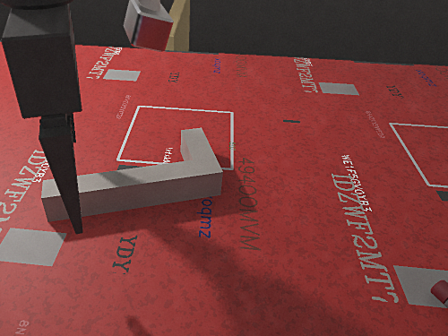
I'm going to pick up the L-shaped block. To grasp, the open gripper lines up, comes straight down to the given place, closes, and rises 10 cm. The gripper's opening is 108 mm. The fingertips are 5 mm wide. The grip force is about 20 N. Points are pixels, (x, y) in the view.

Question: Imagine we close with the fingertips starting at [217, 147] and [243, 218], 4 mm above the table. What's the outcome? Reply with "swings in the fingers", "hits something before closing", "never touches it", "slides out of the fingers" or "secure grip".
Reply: never touches it
